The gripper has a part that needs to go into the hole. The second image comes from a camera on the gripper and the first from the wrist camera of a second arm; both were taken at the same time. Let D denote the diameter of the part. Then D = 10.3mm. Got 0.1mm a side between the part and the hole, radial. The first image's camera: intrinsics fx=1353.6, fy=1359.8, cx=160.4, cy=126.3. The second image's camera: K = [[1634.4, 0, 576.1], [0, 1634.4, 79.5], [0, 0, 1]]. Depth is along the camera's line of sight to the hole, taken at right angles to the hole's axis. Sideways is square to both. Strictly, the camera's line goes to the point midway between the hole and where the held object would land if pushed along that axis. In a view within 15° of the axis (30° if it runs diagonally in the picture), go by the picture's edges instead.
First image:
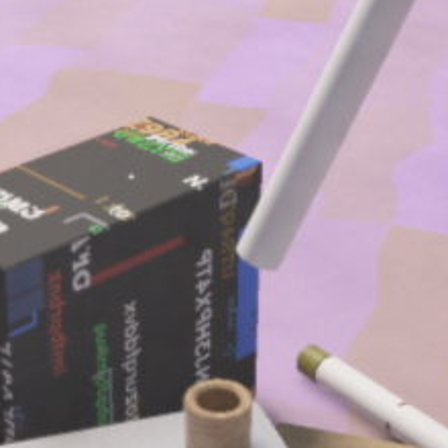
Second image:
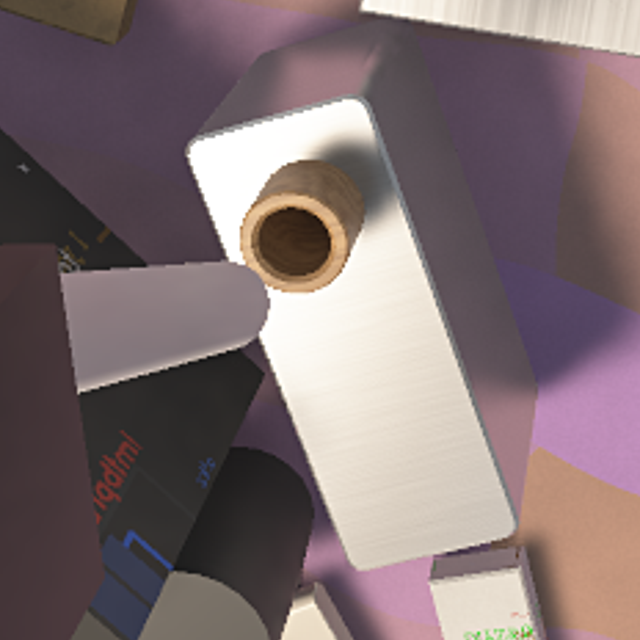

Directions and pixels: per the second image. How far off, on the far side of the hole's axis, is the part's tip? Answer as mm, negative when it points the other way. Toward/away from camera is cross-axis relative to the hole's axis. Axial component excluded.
-7.4
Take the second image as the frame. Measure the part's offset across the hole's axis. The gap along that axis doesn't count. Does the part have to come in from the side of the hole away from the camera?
No
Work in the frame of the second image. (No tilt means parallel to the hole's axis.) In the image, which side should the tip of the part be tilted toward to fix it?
Left
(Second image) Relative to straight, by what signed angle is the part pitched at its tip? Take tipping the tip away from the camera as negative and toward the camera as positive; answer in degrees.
-20°
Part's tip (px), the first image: (258, 257)
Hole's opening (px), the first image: (218, 398)
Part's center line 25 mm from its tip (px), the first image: (306, 161)
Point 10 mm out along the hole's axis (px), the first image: (219, 361)
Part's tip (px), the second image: (226, 305)
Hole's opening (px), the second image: (293, 244)
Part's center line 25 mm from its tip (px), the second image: (162, 316)
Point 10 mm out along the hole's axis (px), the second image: (277, 273)
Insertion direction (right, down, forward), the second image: [0.05, -0.30, 0.95]
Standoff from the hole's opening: 36.8 mm
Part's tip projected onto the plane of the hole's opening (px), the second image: (293, 189)
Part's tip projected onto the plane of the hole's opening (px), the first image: (254, 398)
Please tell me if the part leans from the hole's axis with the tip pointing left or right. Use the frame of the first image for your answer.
Left
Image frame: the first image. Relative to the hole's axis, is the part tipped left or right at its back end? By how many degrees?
23° right
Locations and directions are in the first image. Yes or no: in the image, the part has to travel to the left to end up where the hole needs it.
Yes
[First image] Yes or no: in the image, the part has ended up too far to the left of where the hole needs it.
No
